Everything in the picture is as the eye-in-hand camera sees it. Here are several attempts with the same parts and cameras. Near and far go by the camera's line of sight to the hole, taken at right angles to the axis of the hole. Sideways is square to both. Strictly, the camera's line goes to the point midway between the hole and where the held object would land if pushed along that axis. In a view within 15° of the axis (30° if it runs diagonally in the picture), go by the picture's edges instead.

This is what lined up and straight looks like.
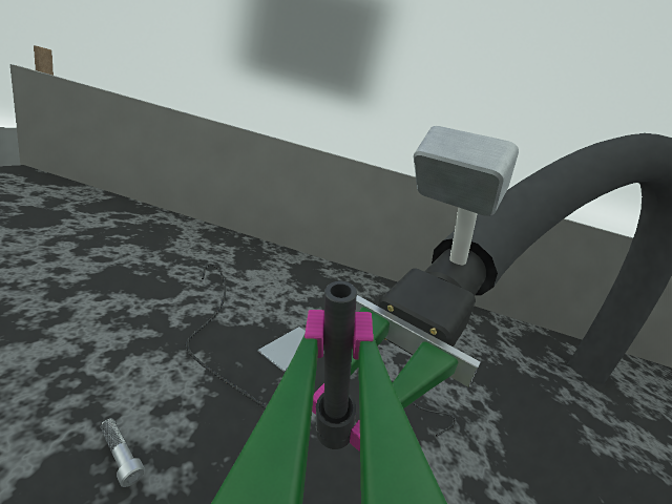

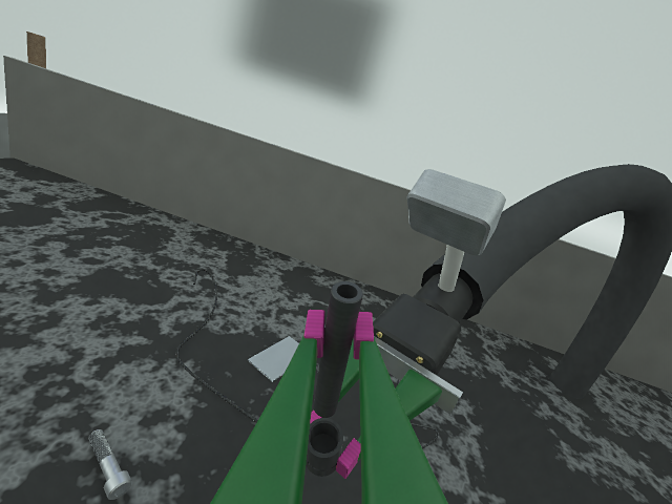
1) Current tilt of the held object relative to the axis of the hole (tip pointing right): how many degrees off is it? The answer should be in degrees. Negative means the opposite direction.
-3
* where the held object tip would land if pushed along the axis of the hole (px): (323, 427)

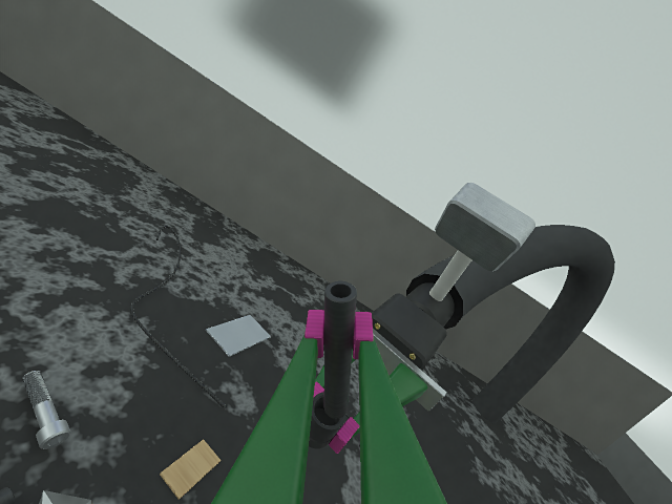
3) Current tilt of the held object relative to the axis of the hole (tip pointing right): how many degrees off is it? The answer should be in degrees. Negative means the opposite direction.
+16
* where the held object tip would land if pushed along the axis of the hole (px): (328, 418)

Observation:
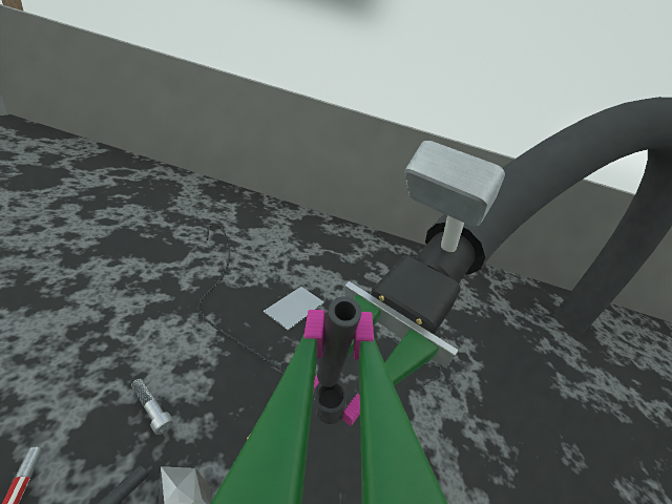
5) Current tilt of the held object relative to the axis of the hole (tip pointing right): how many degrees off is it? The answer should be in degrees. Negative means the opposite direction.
-5
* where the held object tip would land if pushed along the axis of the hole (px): (328, 393)
